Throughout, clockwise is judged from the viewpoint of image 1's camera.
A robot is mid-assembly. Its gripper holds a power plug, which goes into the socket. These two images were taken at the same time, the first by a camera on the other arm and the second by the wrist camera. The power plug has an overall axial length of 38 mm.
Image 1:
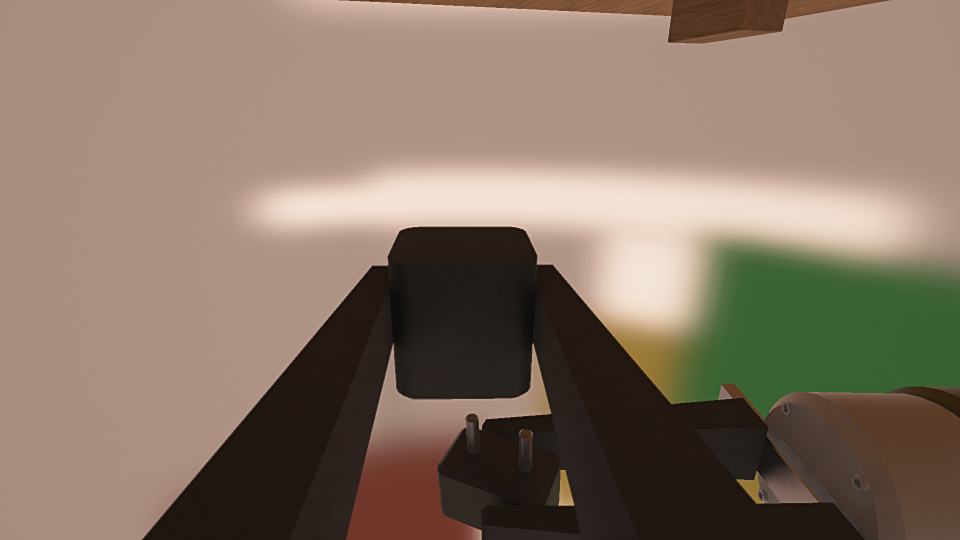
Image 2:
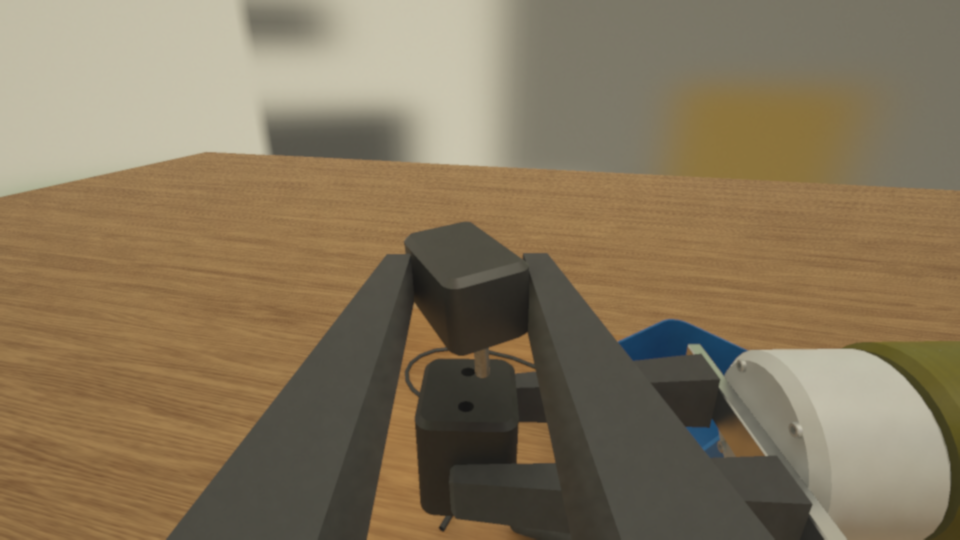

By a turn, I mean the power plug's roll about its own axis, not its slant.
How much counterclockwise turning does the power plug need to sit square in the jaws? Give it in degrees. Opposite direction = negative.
+24
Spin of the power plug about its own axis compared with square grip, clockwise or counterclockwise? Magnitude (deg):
Clockwise, 24°
